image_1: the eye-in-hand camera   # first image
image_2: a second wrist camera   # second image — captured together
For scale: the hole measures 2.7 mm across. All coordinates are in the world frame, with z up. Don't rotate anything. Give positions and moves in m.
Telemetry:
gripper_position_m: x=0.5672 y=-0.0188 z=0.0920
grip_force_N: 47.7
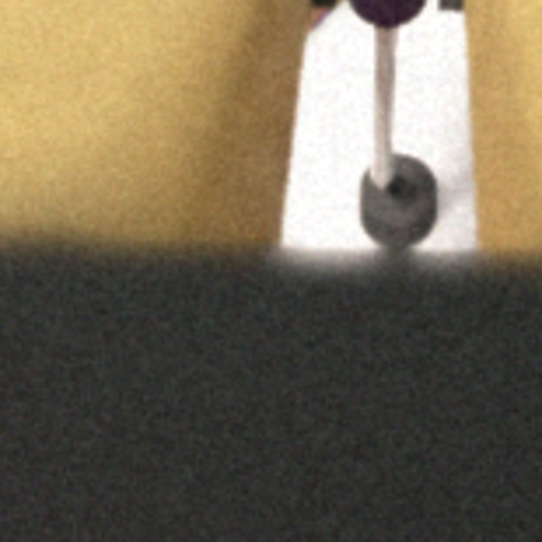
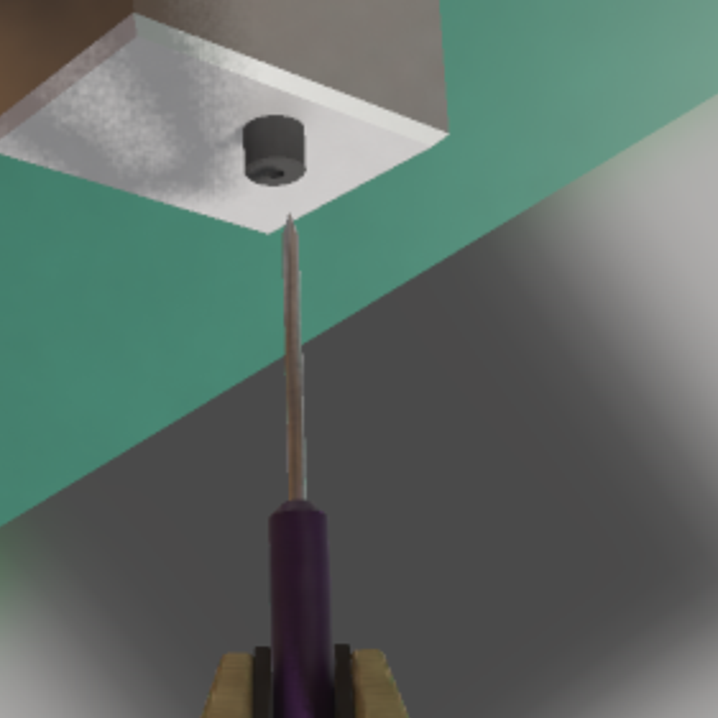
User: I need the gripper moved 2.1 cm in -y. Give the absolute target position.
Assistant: x=0.5672 y=-0.0398 z=0.0920
